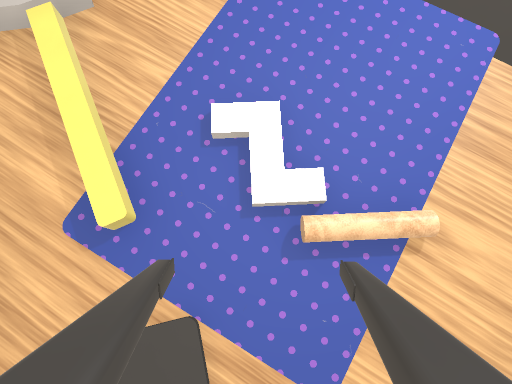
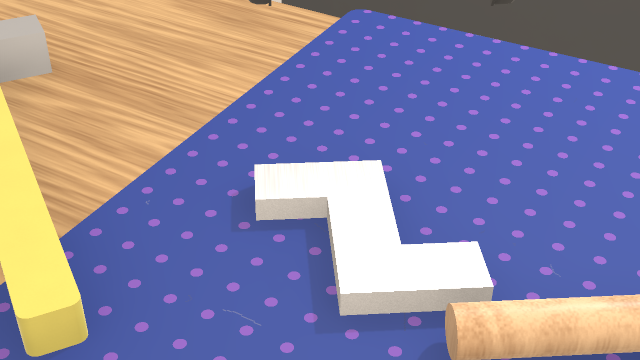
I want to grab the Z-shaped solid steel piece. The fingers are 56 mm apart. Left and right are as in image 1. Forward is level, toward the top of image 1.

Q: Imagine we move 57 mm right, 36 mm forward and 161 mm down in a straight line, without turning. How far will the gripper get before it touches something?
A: About 156 mm
